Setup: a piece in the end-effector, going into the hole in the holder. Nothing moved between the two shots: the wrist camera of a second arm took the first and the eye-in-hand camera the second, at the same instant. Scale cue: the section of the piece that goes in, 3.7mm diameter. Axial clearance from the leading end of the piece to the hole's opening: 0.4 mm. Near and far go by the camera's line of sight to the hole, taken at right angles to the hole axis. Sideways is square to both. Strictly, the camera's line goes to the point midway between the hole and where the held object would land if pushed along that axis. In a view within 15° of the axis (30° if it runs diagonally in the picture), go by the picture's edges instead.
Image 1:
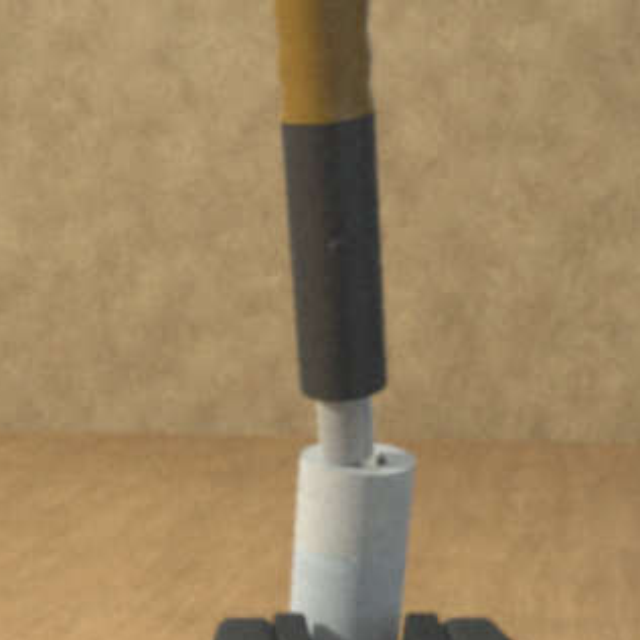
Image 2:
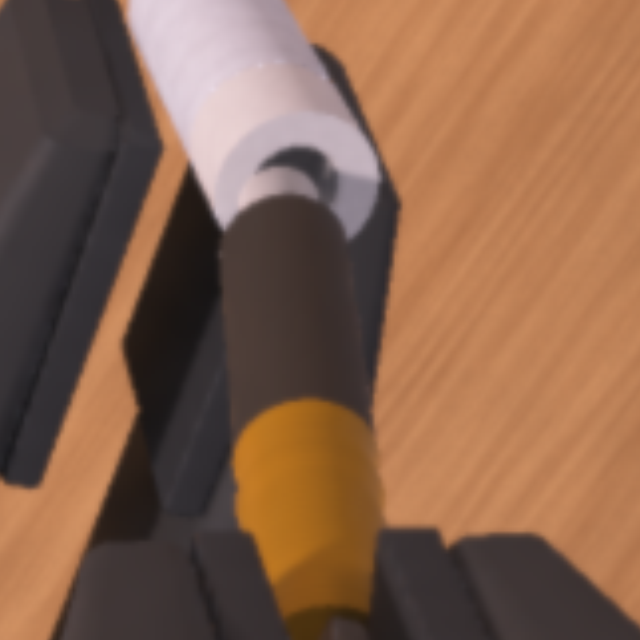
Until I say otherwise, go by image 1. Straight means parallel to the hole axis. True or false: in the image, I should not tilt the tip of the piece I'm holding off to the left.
False
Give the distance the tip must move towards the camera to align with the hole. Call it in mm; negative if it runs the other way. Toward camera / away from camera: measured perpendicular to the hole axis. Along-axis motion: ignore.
-1
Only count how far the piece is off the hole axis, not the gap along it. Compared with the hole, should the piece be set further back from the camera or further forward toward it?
Further back
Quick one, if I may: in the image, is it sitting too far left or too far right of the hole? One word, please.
left
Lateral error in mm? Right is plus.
-1 mm
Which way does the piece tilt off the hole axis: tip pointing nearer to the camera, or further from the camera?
further
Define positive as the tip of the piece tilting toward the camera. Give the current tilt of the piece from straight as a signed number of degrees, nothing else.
-7
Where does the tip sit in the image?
[347, 454]
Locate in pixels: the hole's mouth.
[357, 457]
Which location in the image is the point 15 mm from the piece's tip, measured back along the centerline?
[335, 243]
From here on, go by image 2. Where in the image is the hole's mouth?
[296, 188]
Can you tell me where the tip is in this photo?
[278, 199]
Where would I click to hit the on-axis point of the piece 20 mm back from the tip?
[301, 419]
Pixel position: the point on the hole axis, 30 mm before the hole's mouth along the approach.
[463, 504]
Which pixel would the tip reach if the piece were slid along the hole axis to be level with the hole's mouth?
[276, 195]
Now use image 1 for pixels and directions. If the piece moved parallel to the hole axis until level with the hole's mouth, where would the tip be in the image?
[347, 460]
